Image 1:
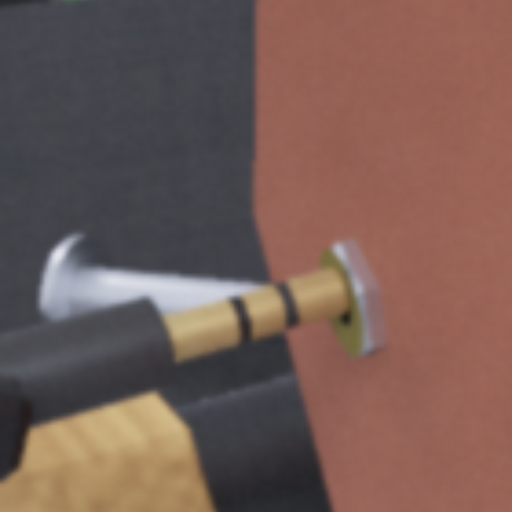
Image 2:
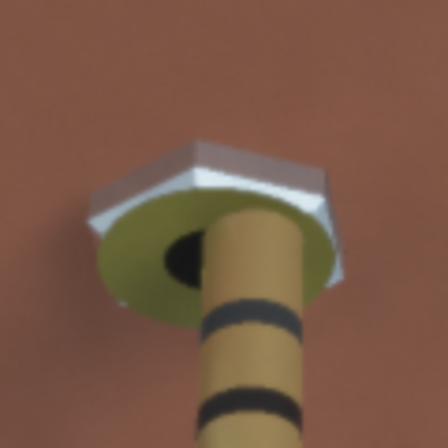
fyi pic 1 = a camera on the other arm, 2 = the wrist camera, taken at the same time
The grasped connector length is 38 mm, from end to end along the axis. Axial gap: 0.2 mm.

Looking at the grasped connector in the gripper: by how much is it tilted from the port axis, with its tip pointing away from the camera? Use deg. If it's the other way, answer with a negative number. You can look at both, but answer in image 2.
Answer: 0
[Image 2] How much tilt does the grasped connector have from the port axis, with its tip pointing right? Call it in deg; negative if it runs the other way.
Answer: 0
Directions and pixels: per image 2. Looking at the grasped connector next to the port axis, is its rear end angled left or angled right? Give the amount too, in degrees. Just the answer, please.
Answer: 0°
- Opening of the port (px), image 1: [341, 302]
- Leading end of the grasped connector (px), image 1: [344, 288]
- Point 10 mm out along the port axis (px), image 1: [211, 338]
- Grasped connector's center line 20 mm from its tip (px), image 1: [76, 365]
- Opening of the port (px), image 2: [216, 259]
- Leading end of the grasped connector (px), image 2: [253, 228]
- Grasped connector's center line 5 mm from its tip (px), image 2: [251, 348]
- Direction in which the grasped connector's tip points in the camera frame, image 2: [-0.07, -0.68, 0.73]
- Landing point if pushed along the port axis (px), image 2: [253, 224]
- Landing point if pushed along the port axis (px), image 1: [346, 288]
